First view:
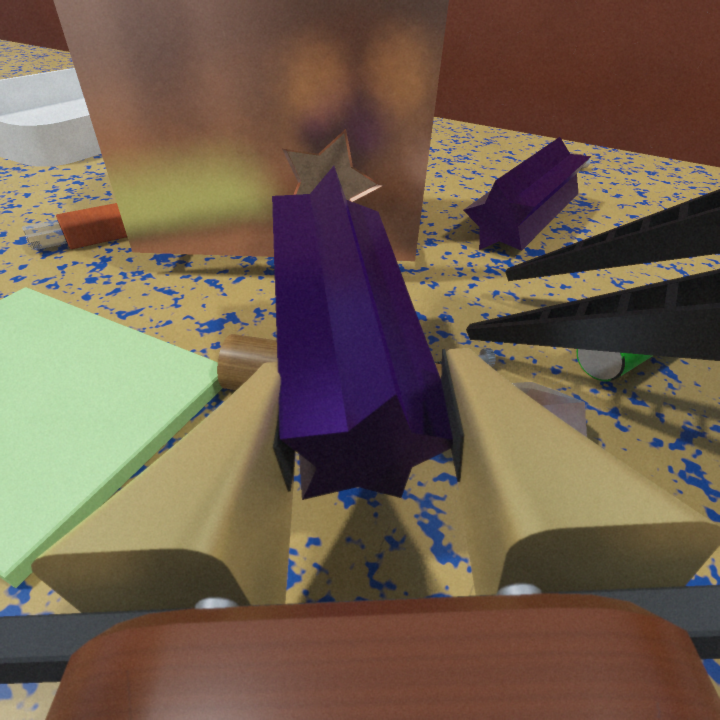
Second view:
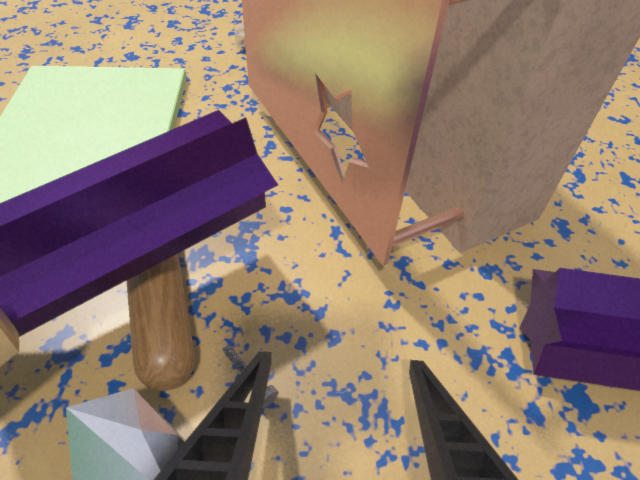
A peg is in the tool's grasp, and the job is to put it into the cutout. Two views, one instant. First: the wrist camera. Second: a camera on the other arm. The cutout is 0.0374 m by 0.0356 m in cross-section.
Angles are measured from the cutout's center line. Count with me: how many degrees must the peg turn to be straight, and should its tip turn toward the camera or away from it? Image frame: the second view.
4 degrees, toward the camera.

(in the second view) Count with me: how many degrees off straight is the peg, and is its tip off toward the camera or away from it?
4 degrees, away from the camera.

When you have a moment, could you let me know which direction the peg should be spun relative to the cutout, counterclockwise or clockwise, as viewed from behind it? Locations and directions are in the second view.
Clockwise

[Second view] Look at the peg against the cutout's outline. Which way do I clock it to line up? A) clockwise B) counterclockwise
A

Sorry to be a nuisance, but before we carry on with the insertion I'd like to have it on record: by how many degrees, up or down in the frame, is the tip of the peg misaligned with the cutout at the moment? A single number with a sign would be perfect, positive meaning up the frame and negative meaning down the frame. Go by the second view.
+8°
